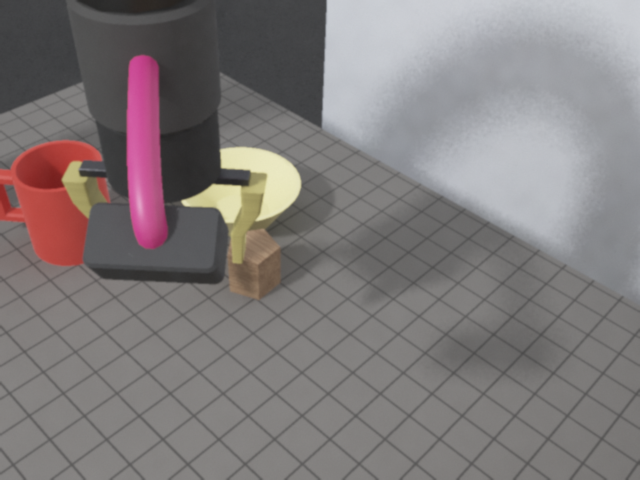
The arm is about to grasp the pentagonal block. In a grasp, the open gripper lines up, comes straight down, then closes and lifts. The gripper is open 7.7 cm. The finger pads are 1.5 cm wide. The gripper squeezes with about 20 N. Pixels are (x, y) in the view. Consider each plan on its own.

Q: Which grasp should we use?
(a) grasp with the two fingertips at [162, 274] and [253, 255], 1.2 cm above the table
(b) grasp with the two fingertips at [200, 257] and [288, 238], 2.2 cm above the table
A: (b)

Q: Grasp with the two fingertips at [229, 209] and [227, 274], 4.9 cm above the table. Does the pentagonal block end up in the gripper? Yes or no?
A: No

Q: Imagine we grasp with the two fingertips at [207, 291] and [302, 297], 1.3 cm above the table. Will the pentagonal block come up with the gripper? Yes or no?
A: No

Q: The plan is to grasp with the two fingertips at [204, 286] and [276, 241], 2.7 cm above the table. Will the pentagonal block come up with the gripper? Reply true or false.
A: true

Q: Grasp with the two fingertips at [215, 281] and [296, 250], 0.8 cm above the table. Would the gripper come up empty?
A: No.

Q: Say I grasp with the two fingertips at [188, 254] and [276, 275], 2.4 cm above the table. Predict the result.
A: It's held firmly, and lifts cleanly.

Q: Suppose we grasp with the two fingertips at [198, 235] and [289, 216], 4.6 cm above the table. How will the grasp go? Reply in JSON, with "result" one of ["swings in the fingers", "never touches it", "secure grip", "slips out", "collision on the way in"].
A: {"result": "never touches it"}
